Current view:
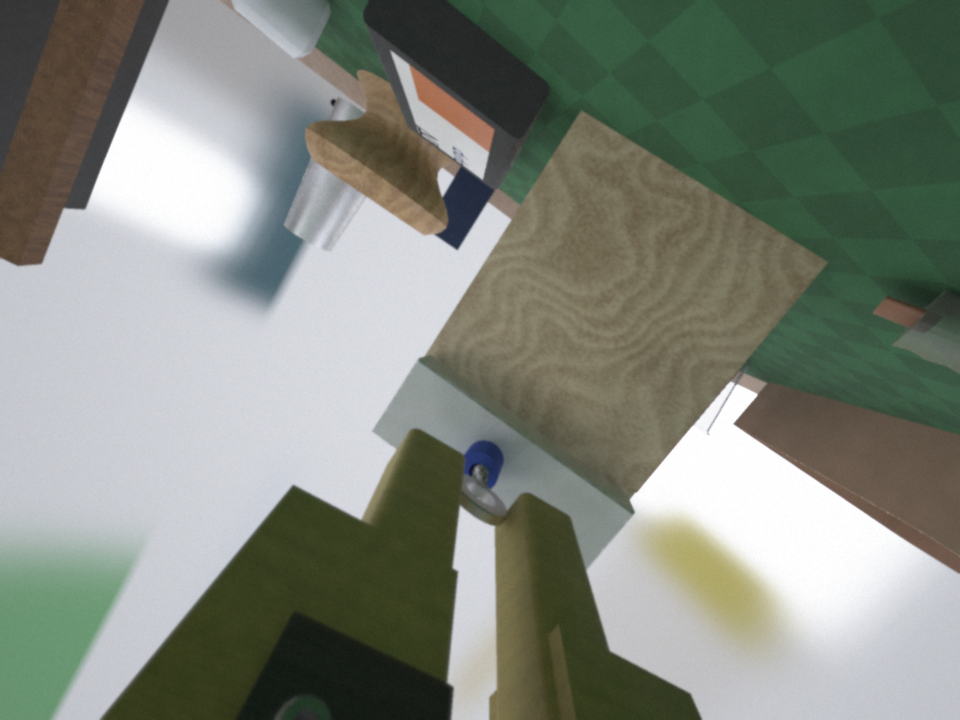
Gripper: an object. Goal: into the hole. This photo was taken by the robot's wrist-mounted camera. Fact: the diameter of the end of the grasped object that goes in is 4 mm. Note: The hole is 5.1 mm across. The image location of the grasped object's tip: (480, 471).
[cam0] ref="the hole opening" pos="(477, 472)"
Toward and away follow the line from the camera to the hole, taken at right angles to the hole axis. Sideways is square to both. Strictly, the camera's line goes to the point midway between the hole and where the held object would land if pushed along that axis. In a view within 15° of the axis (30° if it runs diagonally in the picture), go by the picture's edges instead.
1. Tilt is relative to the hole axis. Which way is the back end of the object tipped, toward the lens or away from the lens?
Toward the lens
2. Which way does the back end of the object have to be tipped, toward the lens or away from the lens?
Away from the lens
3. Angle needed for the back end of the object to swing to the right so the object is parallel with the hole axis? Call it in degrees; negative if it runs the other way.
-6
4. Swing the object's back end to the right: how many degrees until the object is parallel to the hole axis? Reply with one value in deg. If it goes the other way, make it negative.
-6
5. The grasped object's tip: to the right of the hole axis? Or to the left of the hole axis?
right
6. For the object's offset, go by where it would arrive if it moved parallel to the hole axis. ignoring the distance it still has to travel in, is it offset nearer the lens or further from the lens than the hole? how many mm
nearer the lens, 0.9 mm
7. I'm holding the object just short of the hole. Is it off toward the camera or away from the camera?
It's off toward the camera.
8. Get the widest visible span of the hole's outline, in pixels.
19 px
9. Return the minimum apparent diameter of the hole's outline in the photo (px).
17 px
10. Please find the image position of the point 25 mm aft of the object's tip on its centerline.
(477, 509)
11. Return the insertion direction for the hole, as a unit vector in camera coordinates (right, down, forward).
[0.18, -0.11, 0.98]
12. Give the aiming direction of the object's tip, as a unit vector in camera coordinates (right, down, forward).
[0.02, -0.04, 1.00]
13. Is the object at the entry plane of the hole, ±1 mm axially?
yes
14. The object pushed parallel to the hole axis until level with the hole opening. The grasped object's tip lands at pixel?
(481, 470)
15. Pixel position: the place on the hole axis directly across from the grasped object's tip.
(477, 473)
